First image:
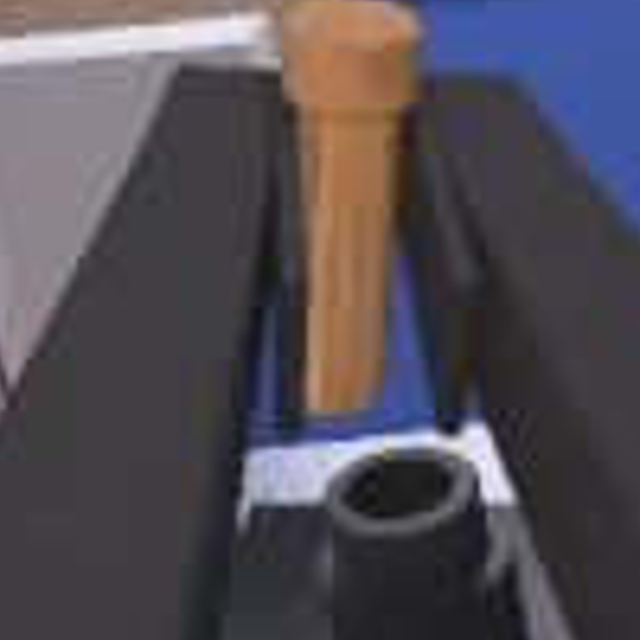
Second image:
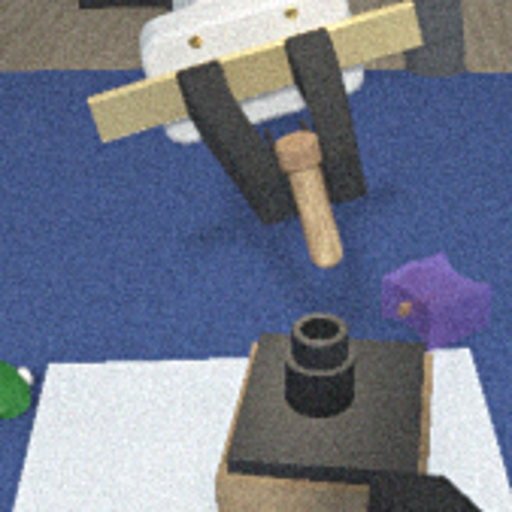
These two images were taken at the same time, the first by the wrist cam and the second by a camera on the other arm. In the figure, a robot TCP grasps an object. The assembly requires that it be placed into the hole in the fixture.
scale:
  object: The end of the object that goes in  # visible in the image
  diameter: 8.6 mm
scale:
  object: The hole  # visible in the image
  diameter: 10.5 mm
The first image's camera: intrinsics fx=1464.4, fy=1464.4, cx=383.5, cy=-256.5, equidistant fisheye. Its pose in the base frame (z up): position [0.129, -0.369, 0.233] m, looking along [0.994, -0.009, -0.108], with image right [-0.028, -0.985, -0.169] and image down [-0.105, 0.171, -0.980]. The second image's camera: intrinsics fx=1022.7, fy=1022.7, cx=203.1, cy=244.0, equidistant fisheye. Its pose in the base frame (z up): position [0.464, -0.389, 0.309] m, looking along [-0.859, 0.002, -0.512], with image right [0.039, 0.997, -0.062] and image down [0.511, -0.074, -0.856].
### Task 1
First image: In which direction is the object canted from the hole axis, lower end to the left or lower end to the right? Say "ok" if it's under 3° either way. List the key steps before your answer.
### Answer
Lower end at (332, 410)
30 mm back along its center line: (349, 98)
If it were straight, that would be at (264, 94)
The difference has a component of 82.4 px to the right
At about 12.71 px/mm, that's 82.4 / 12.71 = 6.5 mm
Its back end leans asin(6.5 / 30) = 13° that way, so its lower end points to the left
=> left
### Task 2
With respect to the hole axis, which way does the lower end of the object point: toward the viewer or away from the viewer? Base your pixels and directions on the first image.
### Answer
away
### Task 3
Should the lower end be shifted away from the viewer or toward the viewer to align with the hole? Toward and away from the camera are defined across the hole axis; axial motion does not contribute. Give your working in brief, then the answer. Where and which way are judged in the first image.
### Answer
The first image: lower end at (332, 410), hole at (399, 487)
The second image: lower end at (329, 265), hole at (319, 328)
Let g be the gap along the axis, d the offset away from the first image's camera, and s the offset to the right in the first image
s ≈ -4.4 mm
In the first image it looks 7.9 mm out along the axis: 0.82 g + 0.57 d + 0.01 s = 7.9
In the second image it looks 16.6 mm out along the axis: 0.81 g - 0.57 d - 0.13 s = 16.6
Solving: g = 14.7 mm, d = -7.2 mm
=> away
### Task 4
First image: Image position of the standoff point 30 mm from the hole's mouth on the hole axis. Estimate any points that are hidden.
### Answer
(342, 213)
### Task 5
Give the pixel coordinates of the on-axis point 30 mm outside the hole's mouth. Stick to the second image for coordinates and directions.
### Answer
(319, 230)
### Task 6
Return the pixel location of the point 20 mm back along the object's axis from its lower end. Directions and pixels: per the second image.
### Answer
(311, 199)
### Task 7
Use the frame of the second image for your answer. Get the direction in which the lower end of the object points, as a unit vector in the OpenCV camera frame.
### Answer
[0.29, 0.85, 0.44]
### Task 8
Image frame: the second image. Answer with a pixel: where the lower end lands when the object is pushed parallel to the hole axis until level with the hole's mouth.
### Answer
(329, 311)
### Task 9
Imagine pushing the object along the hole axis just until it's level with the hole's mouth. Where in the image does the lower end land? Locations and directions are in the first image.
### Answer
(362, 540)
